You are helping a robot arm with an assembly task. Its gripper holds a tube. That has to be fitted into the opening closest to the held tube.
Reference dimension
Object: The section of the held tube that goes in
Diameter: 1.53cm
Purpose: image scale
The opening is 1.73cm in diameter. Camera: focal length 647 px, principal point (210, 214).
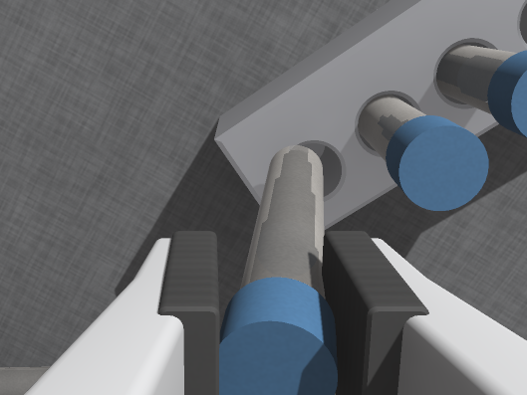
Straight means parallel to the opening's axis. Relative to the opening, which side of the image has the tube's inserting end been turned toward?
Right
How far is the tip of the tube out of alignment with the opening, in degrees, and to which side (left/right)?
5.8 degrees, right
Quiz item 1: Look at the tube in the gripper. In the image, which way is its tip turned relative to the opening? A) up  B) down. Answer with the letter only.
A
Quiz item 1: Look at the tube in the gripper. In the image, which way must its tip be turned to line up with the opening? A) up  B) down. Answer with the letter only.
B
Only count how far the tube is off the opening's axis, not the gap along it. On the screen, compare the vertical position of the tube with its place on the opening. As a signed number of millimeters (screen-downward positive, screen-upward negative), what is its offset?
-2.5 mm
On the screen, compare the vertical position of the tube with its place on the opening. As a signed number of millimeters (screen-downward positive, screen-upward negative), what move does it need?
+2.5 mm
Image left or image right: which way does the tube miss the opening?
Image left
